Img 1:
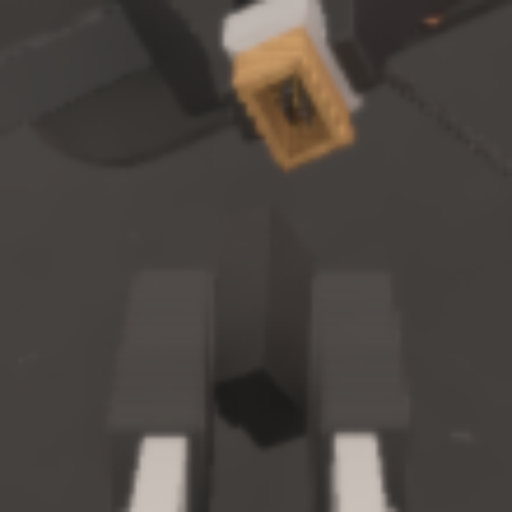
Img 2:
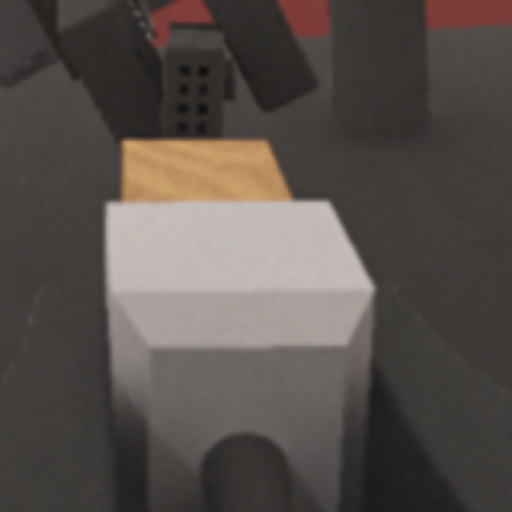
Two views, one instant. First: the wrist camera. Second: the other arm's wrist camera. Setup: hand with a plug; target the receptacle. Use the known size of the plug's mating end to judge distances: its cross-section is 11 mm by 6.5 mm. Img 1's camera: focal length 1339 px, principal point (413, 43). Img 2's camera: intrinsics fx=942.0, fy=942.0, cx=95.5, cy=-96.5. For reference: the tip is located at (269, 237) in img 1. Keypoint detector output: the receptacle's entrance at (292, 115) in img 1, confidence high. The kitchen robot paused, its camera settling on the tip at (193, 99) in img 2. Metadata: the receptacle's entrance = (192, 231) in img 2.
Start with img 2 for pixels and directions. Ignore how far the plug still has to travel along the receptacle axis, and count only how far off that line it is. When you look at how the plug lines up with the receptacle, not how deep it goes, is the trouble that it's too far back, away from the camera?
Yes
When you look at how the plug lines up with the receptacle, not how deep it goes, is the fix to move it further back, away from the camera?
No
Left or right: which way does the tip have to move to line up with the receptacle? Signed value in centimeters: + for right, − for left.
-0.3
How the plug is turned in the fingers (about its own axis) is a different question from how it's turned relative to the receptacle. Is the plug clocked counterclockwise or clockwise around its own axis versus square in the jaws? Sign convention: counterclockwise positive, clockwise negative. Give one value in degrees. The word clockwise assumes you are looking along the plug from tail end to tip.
+30
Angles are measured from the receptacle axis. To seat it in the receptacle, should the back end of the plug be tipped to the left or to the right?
left
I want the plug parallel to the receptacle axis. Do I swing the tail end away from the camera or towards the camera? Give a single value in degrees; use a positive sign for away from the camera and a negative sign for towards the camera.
-14
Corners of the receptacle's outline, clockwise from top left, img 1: (251, 92), (297, 72), (333, 138), (288, 158)
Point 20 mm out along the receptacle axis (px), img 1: (292, 189)
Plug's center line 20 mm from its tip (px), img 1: (263, 375)
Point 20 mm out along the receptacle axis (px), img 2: (169, 125)
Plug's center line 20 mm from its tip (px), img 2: (195, 74)
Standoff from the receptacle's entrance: 2.8 cm
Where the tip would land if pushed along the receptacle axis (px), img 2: (234, 237)
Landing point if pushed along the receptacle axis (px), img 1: (273, 128)
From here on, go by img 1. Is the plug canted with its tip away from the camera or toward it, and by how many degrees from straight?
Tip toward the camera, 15°
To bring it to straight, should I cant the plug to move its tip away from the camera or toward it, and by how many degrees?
Tip away from the camera, 15°
